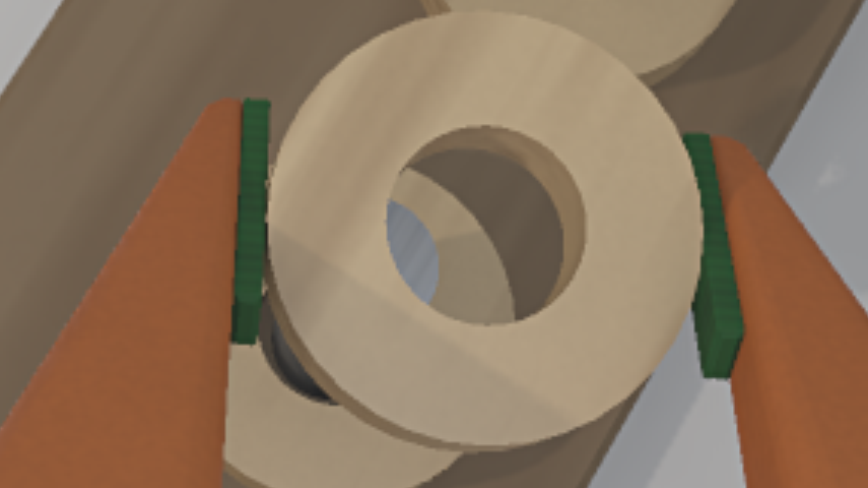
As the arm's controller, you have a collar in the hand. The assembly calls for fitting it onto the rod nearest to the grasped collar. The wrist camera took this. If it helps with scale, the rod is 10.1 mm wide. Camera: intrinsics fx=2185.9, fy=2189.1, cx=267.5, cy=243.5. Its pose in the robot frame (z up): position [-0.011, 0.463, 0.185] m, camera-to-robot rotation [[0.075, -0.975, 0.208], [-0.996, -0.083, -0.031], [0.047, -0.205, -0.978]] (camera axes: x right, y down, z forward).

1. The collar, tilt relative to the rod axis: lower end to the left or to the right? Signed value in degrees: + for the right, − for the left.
-1
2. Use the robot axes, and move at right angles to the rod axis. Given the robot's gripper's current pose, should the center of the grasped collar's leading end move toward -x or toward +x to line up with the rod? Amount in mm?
-x, 1.4 mm
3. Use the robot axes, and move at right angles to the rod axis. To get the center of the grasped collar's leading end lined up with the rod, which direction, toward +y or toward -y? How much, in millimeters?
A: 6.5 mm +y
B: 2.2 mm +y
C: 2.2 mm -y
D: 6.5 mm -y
A
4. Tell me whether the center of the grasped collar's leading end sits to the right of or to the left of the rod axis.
Right
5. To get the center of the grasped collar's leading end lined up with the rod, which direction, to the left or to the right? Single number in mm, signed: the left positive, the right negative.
+6.6
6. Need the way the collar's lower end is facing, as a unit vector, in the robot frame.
[0.05, 0.03, -1.00]
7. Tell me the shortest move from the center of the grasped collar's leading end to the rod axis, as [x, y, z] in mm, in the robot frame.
[-1.4, 6.5, 0.0]
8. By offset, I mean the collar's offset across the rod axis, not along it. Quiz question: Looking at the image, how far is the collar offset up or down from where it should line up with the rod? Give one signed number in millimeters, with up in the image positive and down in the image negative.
+0.9 mm
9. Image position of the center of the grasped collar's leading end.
(468, 242)
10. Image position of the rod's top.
(366, 266)
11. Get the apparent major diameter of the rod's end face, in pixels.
146 px
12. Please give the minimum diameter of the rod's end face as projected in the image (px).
141 px
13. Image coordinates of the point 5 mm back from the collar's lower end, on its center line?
(480, 230)
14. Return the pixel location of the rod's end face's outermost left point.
(293, 265)
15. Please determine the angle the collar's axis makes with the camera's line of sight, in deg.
13°
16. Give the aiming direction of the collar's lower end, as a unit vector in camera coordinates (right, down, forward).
[-0.07, 0.16, 0.99]
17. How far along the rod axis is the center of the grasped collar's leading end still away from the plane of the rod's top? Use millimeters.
Unclear from nearly end-on: roughly 0 to 10 mm. A look from the side would settle it.
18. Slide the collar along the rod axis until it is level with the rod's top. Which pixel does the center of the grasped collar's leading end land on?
(460, 254)
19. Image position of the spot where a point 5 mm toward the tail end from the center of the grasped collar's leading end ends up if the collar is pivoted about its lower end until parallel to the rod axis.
(479, 226)
